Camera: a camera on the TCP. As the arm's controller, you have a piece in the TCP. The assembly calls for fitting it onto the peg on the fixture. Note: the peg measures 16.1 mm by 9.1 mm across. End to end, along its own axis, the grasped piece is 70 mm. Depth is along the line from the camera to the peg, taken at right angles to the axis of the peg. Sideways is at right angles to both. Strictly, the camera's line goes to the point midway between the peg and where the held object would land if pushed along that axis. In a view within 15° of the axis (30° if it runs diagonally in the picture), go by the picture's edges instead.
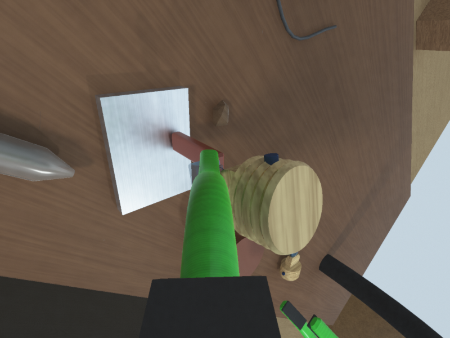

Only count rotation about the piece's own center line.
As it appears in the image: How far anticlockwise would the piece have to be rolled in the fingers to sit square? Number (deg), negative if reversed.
0
